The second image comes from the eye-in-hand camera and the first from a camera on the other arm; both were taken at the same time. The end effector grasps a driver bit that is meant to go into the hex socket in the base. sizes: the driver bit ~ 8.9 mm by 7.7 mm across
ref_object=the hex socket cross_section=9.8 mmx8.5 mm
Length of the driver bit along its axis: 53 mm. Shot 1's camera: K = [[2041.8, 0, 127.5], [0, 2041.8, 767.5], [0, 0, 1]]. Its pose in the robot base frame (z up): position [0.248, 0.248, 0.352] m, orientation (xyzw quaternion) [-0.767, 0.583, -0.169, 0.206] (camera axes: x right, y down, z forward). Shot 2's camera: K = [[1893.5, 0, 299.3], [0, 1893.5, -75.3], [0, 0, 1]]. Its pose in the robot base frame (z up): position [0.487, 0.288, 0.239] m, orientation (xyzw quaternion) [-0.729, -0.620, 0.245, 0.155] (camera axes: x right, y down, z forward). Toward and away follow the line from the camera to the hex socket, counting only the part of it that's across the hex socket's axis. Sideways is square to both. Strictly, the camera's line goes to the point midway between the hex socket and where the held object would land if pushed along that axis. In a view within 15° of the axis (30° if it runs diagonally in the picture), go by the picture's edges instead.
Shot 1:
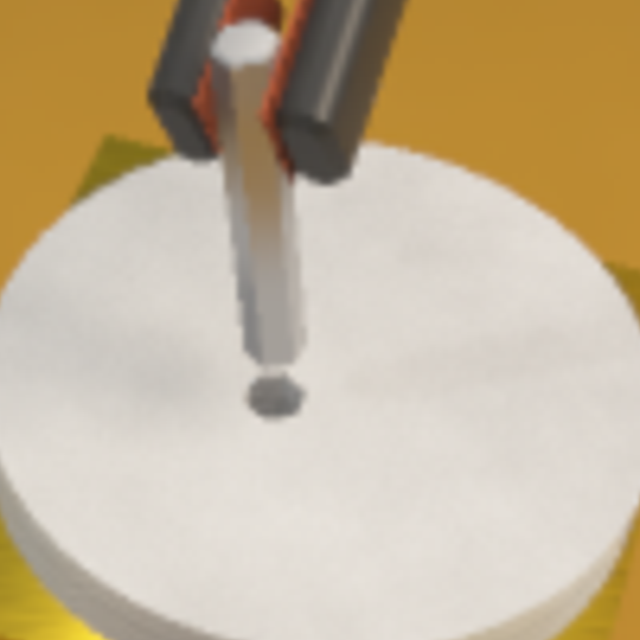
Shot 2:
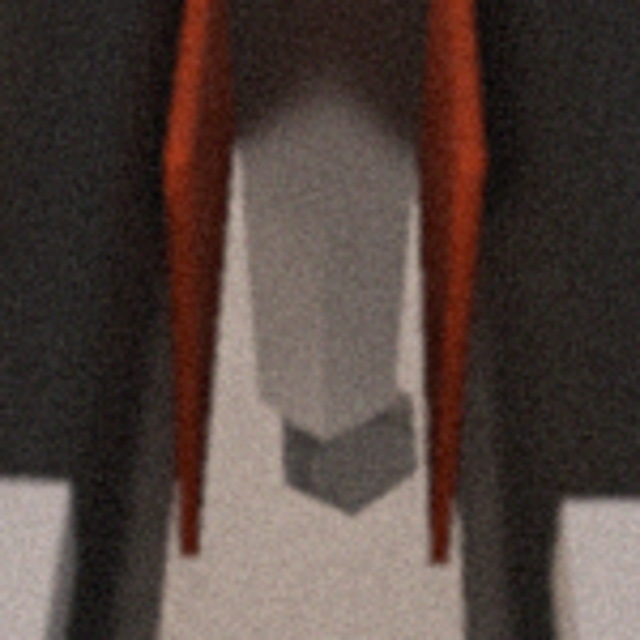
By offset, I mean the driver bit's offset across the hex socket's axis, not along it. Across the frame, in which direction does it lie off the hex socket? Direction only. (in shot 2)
right

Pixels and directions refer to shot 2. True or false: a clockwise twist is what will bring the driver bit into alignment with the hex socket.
False

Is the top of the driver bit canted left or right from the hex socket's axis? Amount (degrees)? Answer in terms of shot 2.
Right, 9 degrees

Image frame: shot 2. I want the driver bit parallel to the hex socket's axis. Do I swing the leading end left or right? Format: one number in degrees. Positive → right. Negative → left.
9

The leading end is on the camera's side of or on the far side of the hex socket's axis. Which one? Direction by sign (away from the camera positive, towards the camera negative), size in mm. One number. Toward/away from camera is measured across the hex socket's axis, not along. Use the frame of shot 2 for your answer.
1

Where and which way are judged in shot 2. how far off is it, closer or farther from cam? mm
farther, 1 mm

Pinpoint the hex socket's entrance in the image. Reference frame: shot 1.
(274, 396)

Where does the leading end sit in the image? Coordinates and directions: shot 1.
(276, 350)

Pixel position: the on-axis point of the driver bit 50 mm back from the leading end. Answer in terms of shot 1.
(246, 58)

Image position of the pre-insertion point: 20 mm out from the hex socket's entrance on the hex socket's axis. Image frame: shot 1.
(285, 299)

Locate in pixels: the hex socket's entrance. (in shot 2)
(348, 439)

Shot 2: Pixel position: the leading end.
(327, 369)

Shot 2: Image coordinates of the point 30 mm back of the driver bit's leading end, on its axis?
(328, 130)

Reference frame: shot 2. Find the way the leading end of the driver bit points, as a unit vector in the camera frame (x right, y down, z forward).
[0.01, 0.55, 0.83]

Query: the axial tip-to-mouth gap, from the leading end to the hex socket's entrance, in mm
11 mm

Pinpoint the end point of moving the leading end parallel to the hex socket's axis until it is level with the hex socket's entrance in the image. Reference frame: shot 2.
(353, 425)

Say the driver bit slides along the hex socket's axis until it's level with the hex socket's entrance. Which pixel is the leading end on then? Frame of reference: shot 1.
(270, 399)
